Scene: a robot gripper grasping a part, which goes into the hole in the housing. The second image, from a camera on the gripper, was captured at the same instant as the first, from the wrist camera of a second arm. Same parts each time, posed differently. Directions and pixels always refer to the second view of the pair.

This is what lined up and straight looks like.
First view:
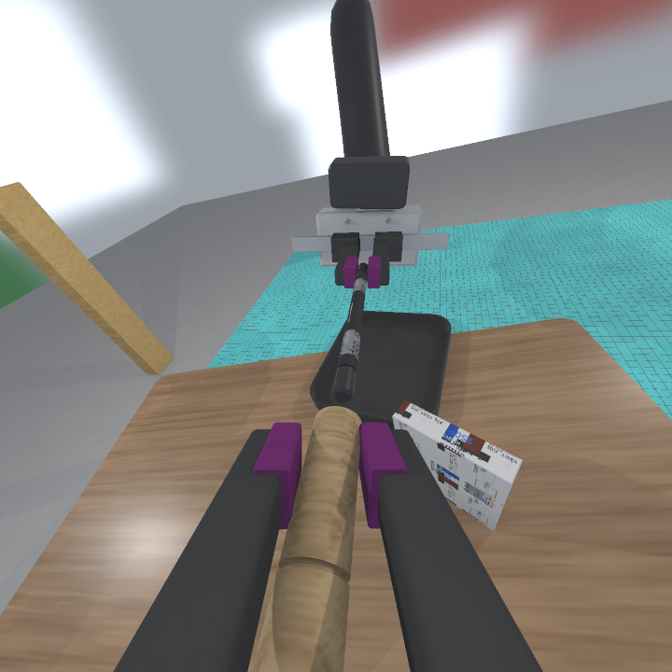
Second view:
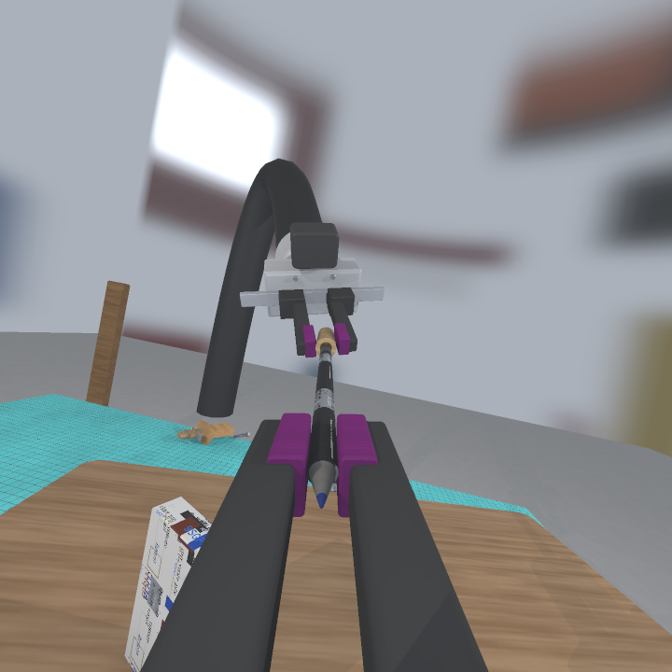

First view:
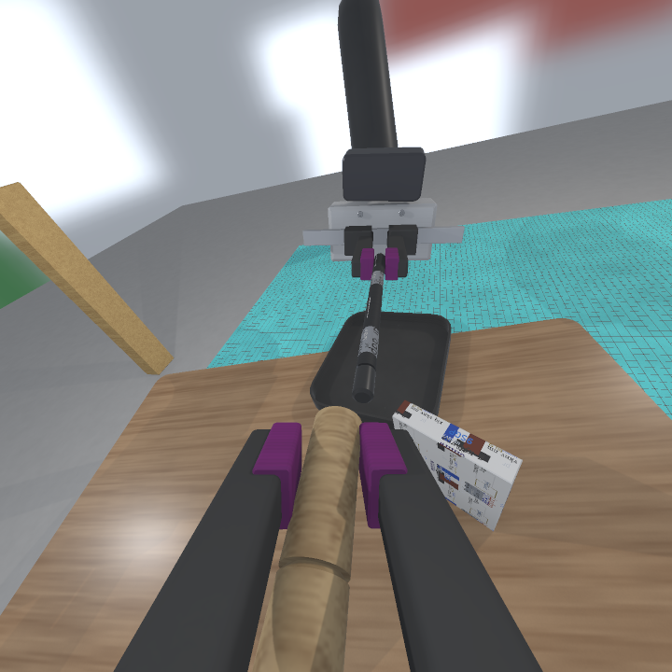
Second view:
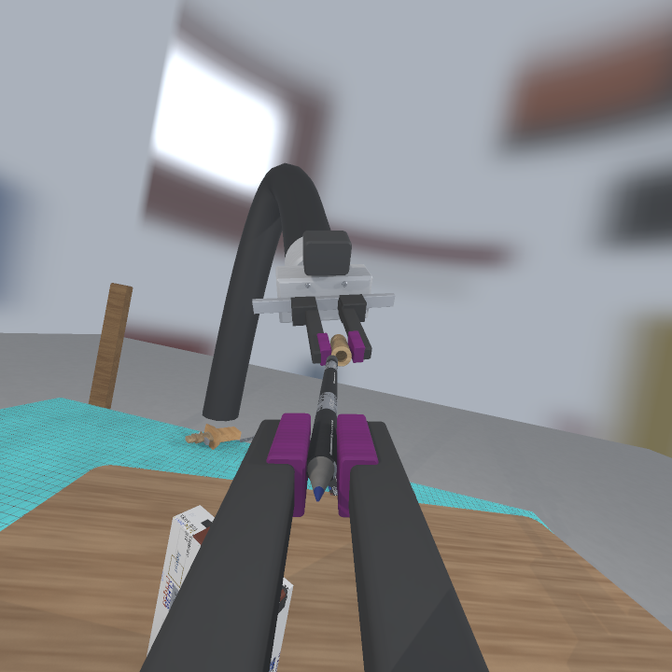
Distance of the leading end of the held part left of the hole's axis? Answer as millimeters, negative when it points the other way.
6.6
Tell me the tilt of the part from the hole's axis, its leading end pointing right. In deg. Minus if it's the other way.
2
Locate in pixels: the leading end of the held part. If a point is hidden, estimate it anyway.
[332, 360]
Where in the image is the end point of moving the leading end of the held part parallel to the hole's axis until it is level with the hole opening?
[331, 356]
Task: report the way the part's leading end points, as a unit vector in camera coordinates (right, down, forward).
[0.01, -0.12, 0.99]
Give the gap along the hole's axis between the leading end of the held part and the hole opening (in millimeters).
10.2 mm
